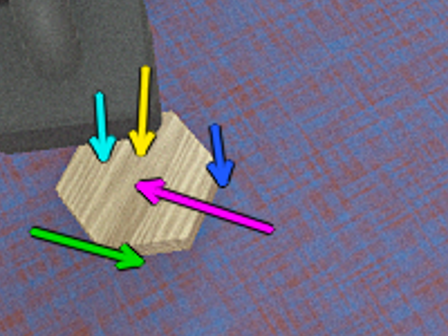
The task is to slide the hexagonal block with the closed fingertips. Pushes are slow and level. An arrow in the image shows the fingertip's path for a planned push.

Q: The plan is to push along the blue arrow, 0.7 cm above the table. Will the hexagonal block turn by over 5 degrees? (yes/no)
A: yes
